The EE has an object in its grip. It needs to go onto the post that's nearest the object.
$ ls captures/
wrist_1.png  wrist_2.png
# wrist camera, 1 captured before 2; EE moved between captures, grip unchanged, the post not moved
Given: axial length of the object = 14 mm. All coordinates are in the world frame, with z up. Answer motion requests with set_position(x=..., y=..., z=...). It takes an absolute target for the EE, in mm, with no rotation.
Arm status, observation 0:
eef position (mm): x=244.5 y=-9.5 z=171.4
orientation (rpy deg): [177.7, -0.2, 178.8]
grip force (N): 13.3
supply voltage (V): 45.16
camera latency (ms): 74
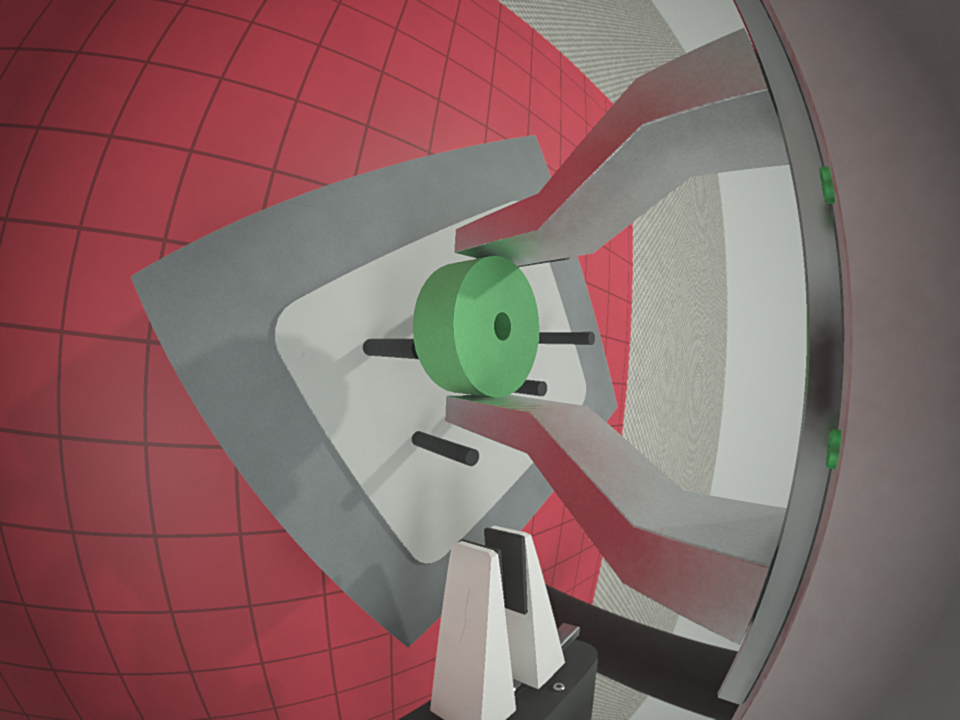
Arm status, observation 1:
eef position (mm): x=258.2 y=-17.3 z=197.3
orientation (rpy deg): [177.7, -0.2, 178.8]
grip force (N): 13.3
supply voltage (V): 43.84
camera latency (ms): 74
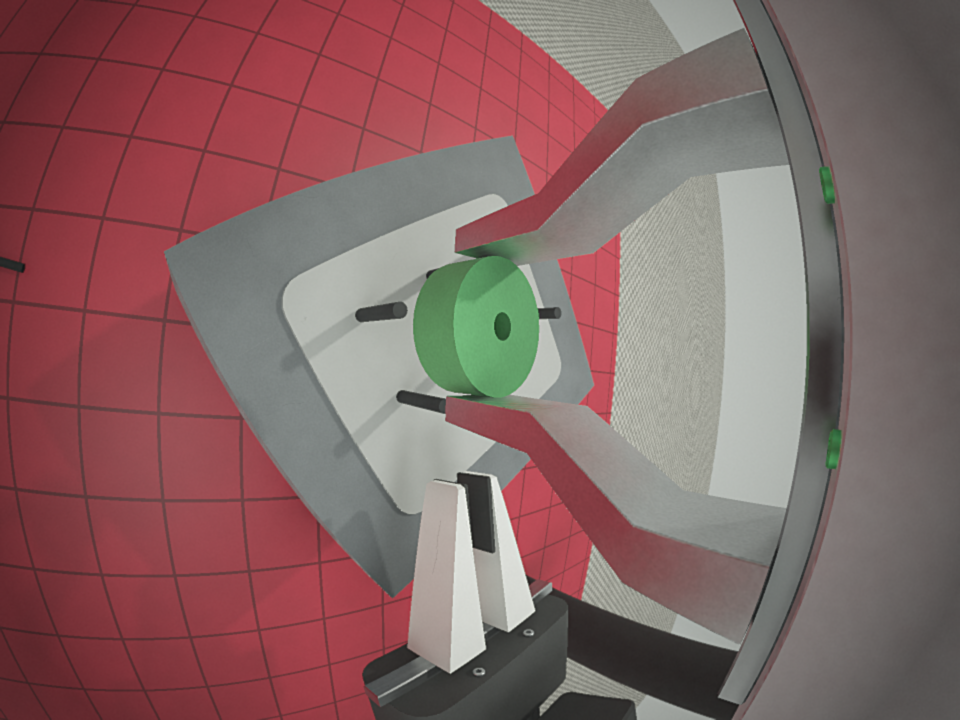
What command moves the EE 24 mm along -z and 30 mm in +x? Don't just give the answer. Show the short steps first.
Now at x=258.2 y=-17.3 z=197.3
Move by x=30.0 y=0.0 z=-24.0
x: 258.2 + 30.0 = 288.2
y: -17.3 + 0.0 = -17.3
z: 197.3 - 24.0 = 173.3
Answer: set_position(x=288.2, y=-17.3, z=173.3)
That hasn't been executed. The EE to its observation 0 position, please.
set_position(x=244.5, y=-9.5, z=171.4)
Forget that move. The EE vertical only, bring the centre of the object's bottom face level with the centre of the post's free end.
set_position(x=258.2, y=-17.3, z=162.1)
